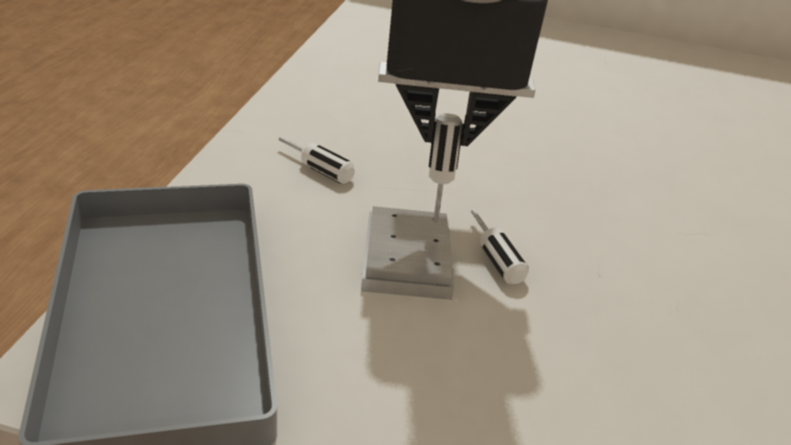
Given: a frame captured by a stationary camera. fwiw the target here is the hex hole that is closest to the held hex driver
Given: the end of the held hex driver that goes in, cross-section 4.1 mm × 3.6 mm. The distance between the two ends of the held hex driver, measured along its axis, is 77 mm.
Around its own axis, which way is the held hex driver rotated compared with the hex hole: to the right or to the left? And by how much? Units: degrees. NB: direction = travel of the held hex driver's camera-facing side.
Hard to tell from this view: probably between 26.0° left and 50.0° right. A closer look or another angle would help.

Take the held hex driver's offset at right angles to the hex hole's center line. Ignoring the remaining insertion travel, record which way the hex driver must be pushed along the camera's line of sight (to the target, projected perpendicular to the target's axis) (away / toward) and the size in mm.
Toward, 8 mm

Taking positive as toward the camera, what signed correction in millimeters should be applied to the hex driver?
+8 mm

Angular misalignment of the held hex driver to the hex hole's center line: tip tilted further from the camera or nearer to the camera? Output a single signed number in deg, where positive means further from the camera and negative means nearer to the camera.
-10.9

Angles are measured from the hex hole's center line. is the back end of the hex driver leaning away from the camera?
yes

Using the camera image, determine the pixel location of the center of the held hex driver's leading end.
(435, 222)

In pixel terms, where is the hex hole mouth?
(436, 240)

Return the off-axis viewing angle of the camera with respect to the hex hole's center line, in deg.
58.4

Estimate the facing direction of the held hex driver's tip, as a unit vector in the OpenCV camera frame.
[-0.10, 0.94, 0.34]

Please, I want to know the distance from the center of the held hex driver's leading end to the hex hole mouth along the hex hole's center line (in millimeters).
10

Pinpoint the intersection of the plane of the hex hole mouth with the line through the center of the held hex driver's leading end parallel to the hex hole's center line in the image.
(434, 234)

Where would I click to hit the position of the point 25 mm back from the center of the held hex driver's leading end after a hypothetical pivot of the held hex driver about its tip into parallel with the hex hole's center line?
(440, 191)

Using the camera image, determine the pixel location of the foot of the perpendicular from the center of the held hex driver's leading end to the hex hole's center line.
(437, 228)
